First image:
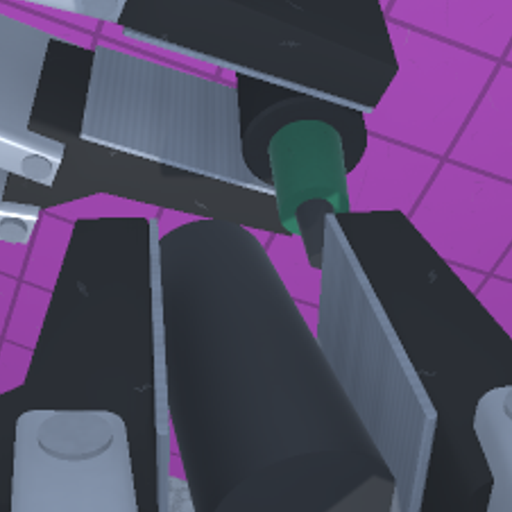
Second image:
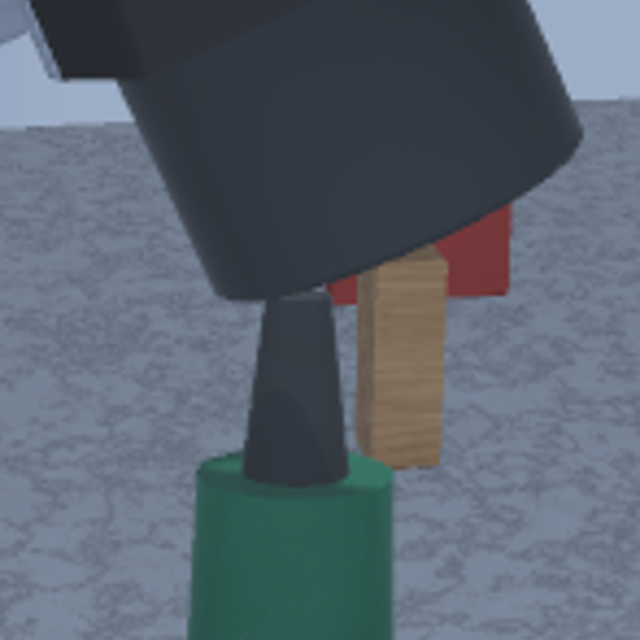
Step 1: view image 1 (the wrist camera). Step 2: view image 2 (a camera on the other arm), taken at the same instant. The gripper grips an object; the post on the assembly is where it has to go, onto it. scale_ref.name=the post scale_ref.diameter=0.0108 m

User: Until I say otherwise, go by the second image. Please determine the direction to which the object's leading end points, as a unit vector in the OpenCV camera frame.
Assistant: [0.43, 0.90, 0.12]

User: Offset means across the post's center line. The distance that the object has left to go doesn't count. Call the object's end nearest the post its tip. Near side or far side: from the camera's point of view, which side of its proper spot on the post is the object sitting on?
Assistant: Near side

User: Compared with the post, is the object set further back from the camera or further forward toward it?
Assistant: Further forward

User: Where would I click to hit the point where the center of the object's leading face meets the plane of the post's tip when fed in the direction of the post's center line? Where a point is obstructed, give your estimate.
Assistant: [397, 358]

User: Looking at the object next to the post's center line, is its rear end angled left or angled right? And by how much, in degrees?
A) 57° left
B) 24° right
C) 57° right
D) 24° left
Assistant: D

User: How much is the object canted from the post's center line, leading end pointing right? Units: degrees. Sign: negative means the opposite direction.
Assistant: 24

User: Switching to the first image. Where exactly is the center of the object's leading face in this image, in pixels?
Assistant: [204, 277]

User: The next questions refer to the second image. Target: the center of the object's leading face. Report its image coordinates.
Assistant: [400, 215]

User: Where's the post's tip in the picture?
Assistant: [298, 294]

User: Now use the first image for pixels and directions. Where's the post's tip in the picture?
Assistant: [321, 260]

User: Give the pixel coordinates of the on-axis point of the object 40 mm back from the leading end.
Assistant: [288, 487]

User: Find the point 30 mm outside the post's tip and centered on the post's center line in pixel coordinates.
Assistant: [346, 466]

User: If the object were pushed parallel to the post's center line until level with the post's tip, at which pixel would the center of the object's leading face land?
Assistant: [204, 243]

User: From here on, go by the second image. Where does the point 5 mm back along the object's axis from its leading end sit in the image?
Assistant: [348, 98]

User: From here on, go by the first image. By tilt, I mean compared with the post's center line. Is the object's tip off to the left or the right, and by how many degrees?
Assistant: The left, 12°

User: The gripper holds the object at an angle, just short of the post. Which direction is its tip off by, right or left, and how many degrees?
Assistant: Left, 12 degrees
